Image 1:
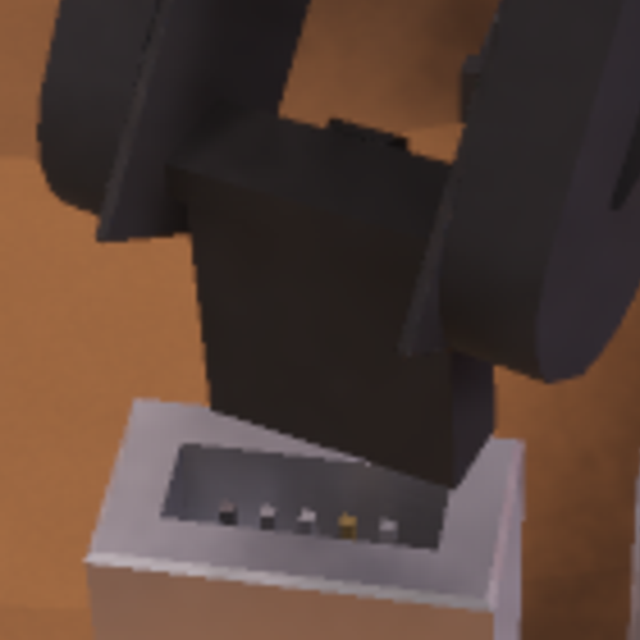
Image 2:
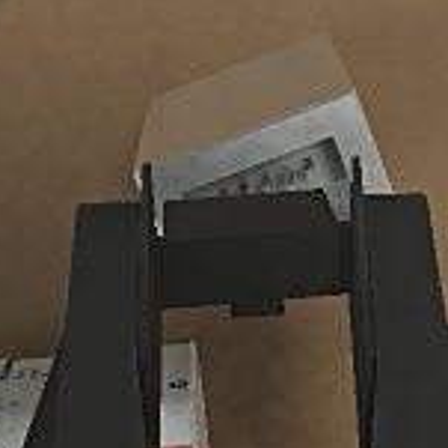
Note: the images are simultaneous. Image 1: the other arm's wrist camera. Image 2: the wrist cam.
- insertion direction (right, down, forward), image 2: [-0.05, -0.23, 0.97]
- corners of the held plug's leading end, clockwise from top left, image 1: (253, 355), (496, 431), (456, 495), (210, 415)
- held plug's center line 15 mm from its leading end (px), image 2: (254, 264)
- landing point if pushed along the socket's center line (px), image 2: (244, 207)
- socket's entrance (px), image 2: (267, 193)
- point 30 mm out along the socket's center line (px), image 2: (280, 288)
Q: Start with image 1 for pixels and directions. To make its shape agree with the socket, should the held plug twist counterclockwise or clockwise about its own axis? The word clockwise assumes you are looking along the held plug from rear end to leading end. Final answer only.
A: counterclockwise
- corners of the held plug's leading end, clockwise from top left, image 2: (163, 200), (322, 187), (326, 241), (167, 254)
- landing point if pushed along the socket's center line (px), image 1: (354, 493)
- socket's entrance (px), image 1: (306, 495)
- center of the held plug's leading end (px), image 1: (352, 423)
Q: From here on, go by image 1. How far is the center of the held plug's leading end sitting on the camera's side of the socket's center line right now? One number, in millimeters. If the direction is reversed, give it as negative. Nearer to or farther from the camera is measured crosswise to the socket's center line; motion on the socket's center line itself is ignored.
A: 0.0
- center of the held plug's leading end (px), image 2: (245, 221)
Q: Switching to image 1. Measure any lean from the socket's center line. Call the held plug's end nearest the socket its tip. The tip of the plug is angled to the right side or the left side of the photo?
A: It is angled to the right side.
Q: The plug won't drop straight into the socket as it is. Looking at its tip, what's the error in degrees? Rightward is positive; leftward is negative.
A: +2°
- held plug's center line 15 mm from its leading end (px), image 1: (334, 188)
